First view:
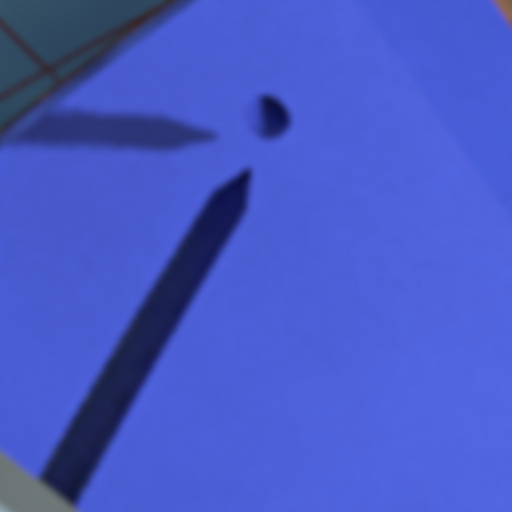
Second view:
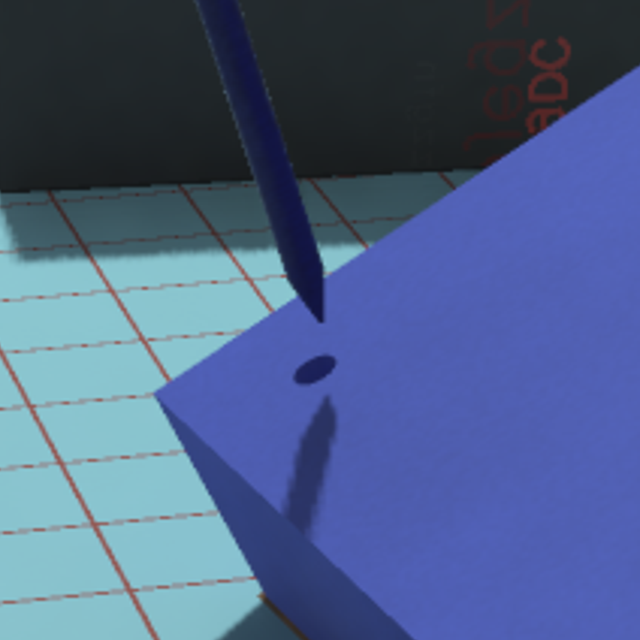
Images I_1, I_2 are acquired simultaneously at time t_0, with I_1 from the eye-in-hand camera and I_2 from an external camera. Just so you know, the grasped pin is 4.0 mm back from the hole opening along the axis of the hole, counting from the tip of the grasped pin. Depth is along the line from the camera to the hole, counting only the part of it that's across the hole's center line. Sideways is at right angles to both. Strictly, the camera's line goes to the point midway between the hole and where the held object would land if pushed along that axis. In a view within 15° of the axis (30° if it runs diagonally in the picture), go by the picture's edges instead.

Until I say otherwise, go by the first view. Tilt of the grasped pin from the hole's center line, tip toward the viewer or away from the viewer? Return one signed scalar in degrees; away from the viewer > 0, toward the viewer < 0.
-8

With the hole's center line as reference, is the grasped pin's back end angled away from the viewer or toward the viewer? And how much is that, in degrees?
Away, 8°

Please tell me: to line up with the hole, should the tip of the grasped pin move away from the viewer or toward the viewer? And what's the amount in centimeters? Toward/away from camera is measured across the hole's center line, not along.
Toward, 0.18 cm

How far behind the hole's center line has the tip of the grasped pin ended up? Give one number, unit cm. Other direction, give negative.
0.18
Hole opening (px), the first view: [267, 117]
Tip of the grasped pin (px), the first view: [250, 169]
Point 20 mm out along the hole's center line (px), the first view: [165, 238]
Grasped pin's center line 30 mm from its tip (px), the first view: [81, 448]
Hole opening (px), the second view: [314, 370]
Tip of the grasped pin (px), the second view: [321, 321]
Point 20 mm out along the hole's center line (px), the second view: [206, 162]
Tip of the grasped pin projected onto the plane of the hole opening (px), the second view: [342, 362]
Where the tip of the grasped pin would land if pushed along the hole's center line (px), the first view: [268, 146]

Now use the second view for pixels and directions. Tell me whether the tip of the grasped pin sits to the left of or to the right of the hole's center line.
Right

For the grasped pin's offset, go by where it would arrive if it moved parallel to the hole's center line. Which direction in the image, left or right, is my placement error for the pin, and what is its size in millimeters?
Right, 2.1 mm
